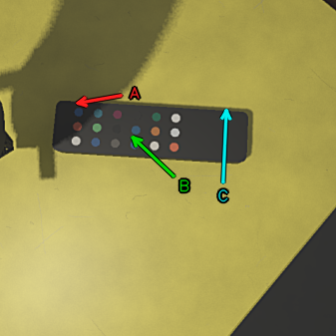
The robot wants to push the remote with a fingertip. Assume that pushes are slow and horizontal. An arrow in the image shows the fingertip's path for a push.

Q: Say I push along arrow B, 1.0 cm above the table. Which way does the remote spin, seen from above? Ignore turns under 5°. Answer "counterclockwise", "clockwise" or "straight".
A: clockwise
